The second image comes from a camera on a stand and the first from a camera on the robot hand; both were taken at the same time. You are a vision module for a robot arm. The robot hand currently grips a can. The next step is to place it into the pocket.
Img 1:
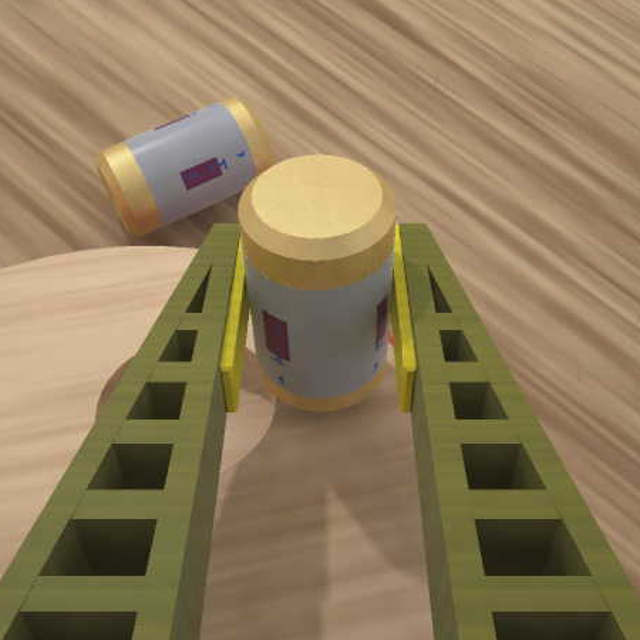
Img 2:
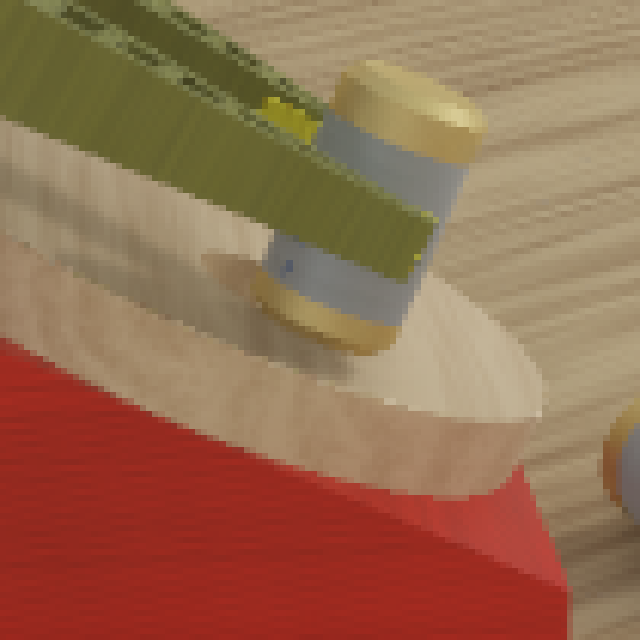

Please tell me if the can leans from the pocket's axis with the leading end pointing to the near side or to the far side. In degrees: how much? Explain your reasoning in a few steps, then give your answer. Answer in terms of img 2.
If it were straight, the can would be seen about 77° from end-on
It's seen about 78° from end-on
Its tail end leans 78 - 77 = 1° to the far side, so its leading end points to the near side
Final answer: 1° to the near side
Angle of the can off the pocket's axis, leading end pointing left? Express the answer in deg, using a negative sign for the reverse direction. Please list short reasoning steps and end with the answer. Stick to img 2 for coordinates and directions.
Leading end at (316, 328)
30 mm back along its center line: (400, 133)
If it were straight, that would be at (410, 138)
The difference has a component of 10.9 px left
At about 7.17 px/mm, that's 10.9 / 7.17 = 1.5 mm
Its tail end leans asin(1.5 / 30) = 3° that way, so its leading end points right
Final answer: -3
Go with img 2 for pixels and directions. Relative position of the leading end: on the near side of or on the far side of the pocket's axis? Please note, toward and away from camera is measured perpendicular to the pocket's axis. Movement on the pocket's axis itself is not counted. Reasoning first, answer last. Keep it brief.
Img 2: leading end at (316, 328), pocket at (293, 299)
Img 1: leading end at (322, 363), pocket at (187, 401)
Let g be the gap along the axis, d the offset away from img 2's camera, and s the offset to the right in img 2
s ≈ 4.8 mm
In img 2 it looks -2.2 mm out along the axis: 0.97 g + 0.22 d = -2.2
In img 1 it looks 23.1 mm across the axis (right is positive): -0.97 d + 0.25 s = 23.1
Solving: g = 2.9 mm, d = -22.6 mm
Final answer: Near side
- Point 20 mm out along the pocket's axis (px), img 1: (170, 318)
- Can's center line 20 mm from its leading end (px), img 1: (319, 282)
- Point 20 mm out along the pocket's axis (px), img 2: (353, 178)
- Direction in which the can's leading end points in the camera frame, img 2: [-0.39, 0.92, 0.03]
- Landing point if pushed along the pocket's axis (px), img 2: (307, 347)
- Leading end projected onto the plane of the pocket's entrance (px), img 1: (322, 374)
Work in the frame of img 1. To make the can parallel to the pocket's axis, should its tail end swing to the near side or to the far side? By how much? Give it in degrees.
3° to the far side
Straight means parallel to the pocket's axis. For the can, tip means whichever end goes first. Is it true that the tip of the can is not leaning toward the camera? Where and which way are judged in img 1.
Yes
